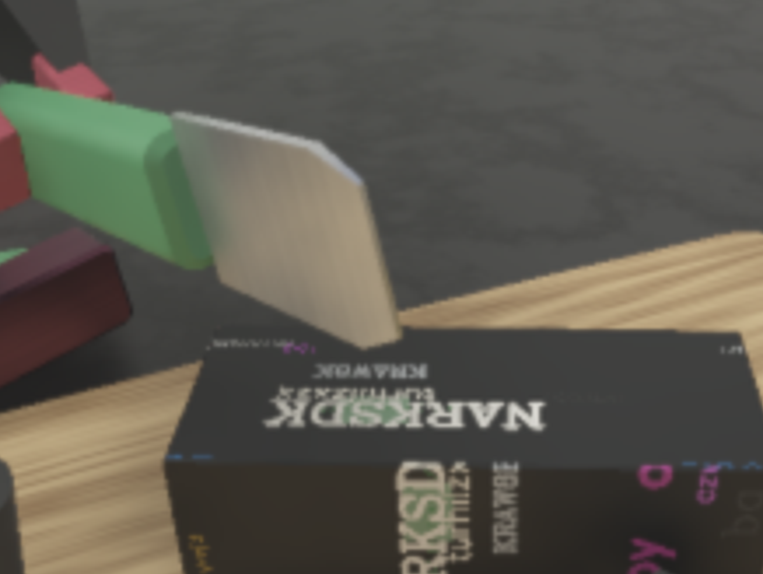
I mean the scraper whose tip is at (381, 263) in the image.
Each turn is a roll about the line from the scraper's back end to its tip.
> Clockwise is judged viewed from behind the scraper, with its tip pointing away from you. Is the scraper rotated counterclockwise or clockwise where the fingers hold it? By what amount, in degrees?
0°
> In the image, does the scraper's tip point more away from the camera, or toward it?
toward
